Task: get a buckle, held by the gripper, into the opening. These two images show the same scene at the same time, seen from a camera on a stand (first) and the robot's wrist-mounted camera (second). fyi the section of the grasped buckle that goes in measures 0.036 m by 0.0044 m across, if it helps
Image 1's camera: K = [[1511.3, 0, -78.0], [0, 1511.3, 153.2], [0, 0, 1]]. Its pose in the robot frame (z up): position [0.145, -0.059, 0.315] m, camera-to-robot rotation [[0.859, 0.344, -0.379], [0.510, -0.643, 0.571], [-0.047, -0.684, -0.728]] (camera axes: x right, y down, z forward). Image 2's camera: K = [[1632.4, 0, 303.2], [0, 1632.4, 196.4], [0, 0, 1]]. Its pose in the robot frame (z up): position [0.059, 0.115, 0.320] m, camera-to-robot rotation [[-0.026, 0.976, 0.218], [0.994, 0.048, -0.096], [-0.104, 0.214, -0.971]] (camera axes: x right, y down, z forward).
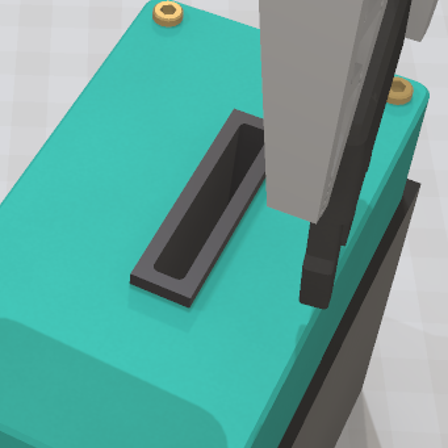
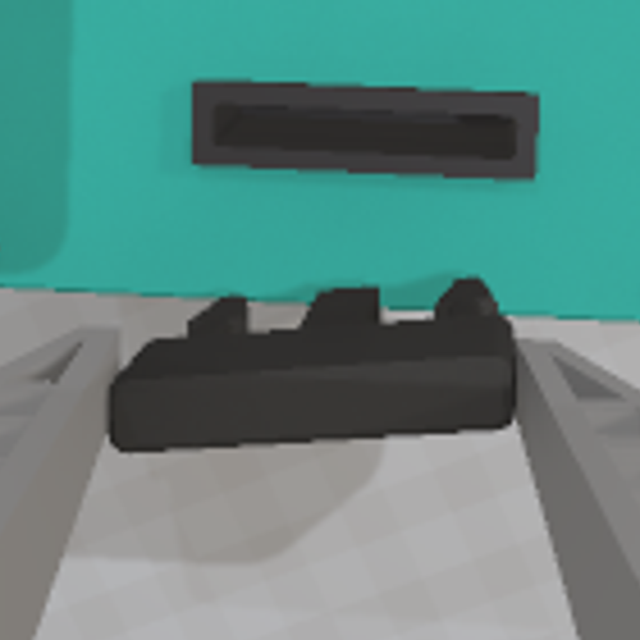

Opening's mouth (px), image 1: [213, 198]
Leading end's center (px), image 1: [335, 228]
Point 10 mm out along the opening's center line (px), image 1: [219, 156]
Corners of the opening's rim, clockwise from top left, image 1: [241, 122], [271, 132], [182, 281], [151, 268]
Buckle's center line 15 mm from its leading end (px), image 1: [346, 164]
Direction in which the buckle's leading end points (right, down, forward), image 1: [0.09, 0.67, 0.73]
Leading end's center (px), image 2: [350, 304]
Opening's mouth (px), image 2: [363, 131]
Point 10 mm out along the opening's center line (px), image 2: [357, 146]
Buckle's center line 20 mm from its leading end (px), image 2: [331, 349]
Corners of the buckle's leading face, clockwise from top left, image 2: [217, 296], [483, 276], [486, 312], [221, 332]
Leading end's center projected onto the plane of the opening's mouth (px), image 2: [353, 294]
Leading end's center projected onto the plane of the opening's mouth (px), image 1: [331, 245]
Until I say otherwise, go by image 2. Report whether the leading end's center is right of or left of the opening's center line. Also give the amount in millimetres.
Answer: 1 mm left
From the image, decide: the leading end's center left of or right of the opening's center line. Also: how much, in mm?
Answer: 1 mm left
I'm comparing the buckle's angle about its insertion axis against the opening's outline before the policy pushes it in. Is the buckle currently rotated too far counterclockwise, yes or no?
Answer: Yes.
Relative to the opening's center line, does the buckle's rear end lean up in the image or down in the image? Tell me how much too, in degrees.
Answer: 2° up
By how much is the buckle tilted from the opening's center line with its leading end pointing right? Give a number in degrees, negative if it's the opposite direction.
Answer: 2
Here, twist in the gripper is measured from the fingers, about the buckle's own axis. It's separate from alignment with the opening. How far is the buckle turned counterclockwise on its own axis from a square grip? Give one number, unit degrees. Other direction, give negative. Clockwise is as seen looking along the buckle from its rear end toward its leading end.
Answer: 8
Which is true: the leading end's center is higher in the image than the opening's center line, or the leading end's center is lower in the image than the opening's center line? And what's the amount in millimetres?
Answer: 20 mm lower
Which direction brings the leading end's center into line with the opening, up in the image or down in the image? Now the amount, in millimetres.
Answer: 20 mm up
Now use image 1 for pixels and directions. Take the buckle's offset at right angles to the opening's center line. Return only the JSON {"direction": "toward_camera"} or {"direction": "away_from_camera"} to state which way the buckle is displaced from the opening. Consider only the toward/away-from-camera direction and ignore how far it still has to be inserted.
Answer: {"direction": "toward_camera"}
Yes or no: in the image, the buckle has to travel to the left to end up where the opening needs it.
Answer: Yes
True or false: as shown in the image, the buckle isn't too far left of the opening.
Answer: True
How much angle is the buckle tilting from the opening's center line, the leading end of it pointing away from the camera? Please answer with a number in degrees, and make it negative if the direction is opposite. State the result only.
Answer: 1
